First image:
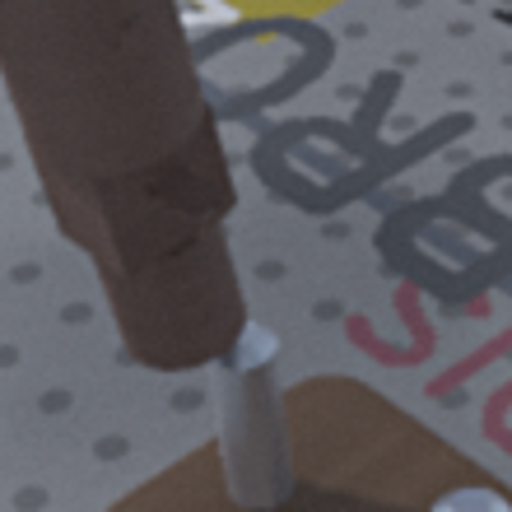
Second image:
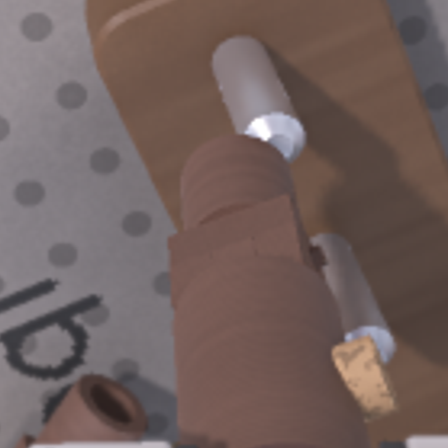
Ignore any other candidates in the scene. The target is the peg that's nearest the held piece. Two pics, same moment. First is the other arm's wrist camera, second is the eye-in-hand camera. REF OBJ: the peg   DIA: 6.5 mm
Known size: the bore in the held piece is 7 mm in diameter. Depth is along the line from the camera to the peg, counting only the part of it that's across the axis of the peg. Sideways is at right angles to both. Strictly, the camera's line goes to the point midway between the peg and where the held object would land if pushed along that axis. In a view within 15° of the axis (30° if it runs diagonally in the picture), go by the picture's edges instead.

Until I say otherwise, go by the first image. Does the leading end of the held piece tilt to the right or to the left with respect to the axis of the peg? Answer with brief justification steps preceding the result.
Leading end at (186, 328)
30 mm back along its center line: (92, 46)
If it were straight, that would be at (134, 33)
The difference has a component of 43.6 px to the left
At about 13.39 px/mm, that's 43.6 / 13.39 = 3.3 mm
Its back end leans asin(3.3 / 30) = 6° that way, so its leading end points to the right
Answer: right
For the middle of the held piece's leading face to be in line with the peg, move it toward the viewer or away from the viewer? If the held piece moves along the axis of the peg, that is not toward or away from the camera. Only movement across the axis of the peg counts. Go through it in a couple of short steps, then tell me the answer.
The first image: leading end at (186, 328), peg at (238, 332)
The second image: leading end at (236, 181), peg at (276, 148)
Let g be the gap along the axis, d the offset away from the first image's camera, and s the offset to the right in the first image
s ≈ -4.5 mm
In the first image it looks 1.0 mm out along the axis: 0.75 g + 0.66 d + 0.01 s = 1.0
In the second image it looks 1.4 mm out along the axis: 0.54 g - 0.72 d + 0.45 s = 1.4
Solving: g = 3.4 mm, d = -2.2 mm
Answer: away
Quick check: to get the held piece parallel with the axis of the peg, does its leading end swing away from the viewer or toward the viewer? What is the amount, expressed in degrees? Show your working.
If it were straight, the held piece would be seen about 49° from end-on
It's seen about 48° from end-on
Its back end leans 49 - 48 = 1° toward the viewer, so its leading end points away from the viewer
Answer: 1° toward
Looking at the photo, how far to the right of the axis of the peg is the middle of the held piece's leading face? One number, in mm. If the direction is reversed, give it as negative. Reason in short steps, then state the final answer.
Leading end at (186, 328), peg at (238, 332)
Gap along the axis ≈ 3.4 mm
Pushed straight on, it lands at (191, 356)
Its miss has a component of 51.0 px to the left
Scale that way ≈ 11.3 px/mm
Offset = 51.0 / 11.3 = 4.5 mm
Answer: -4.5
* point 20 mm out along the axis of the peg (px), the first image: (211, 151)
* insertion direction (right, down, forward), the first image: [0.02, 0.71, 0.70]
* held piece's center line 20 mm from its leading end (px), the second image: (253, 302)
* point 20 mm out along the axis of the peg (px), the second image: (324, 260)
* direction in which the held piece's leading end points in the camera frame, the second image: [0.01, -0.39, 0.92]
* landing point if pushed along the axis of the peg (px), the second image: (229, 163)
